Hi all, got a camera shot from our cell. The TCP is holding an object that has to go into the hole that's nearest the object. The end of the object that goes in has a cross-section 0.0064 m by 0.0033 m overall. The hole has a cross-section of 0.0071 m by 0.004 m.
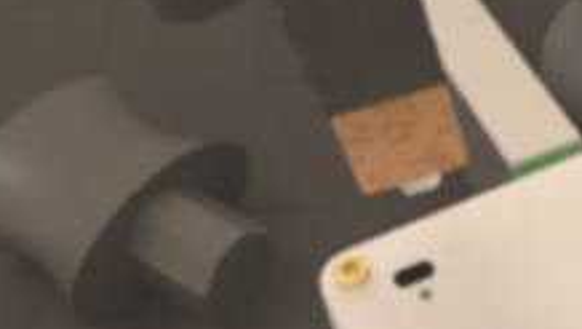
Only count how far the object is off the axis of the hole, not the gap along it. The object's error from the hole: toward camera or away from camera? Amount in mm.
Away from camera, 8.3 mm.

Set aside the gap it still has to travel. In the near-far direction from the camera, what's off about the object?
It's too far from the camera.

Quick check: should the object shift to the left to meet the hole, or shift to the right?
It should shift to the left.

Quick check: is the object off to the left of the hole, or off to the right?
It's off to the right.

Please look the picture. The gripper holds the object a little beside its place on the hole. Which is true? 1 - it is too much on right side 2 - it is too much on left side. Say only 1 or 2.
1

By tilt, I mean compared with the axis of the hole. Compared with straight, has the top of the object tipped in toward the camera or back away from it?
It has tipped 2 degrees in toward the camera.

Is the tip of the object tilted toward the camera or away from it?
away

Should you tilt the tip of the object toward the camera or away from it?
toward

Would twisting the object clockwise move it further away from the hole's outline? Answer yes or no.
Yes

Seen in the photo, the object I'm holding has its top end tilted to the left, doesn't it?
Yes

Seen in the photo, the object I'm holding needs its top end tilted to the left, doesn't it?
No

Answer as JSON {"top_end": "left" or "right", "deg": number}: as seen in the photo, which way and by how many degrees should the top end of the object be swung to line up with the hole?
{"top_end": "right", "deg": 7}
